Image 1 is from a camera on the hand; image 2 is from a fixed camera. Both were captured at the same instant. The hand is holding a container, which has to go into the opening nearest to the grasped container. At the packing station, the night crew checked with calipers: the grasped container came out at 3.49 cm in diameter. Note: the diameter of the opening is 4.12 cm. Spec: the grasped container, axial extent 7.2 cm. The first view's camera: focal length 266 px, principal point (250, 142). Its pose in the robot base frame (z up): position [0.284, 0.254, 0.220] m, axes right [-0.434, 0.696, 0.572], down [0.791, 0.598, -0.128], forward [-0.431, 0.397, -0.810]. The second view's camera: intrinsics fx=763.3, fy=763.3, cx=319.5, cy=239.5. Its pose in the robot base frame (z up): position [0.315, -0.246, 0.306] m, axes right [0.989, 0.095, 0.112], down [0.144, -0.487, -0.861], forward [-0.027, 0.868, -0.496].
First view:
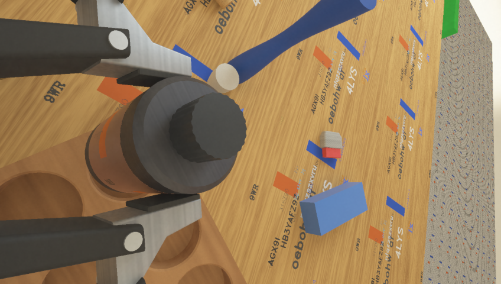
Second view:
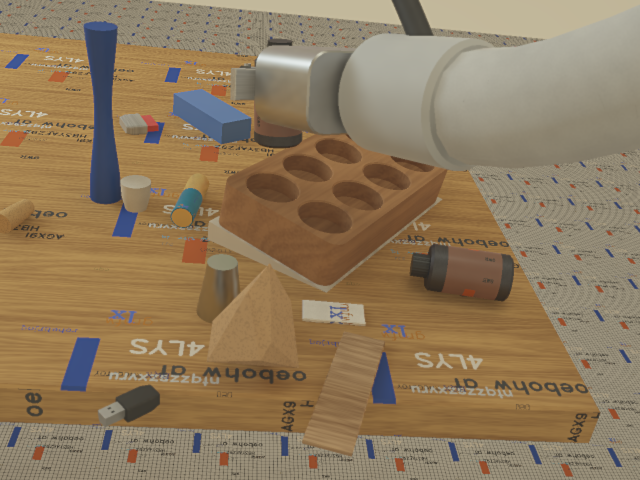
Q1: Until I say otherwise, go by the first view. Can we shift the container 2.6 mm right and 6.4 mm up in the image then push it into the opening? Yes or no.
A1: No. That move goes the wrong way. Swing the container's rear end 15° left and 5° down in the image, pivoting on its leading end. Shift the container 2.6 mm right and 6.4 mm down in the image. Then guide it straight in.
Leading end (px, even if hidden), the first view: (128, 153)
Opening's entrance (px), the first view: (128, 166)
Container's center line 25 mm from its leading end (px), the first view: (149, 147)
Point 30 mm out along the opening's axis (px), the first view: (132, 167)
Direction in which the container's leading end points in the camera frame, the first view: [-0.67, 0.13, 0.73]
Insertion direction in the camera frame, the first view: [-0.46, 0.06, 0.88]
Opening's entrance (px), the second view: (273, 186)
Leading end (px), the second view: (278, 142)
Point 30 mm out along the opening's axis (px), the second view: (281, 152)
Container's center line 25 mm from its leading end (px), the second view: (278, 108)
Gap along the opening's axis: 40.5 mm
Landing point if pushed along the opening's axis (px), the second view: (267, 188)
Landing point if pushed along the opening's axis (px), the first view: (124, 155)
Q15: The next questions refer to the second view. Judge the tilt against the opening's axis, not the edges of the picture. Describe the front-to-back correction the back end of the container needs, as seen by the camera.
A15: Leaning toward the camera
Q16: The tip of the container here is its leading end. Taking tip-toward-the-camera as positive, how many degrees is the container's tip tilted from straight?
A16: 10 degrees
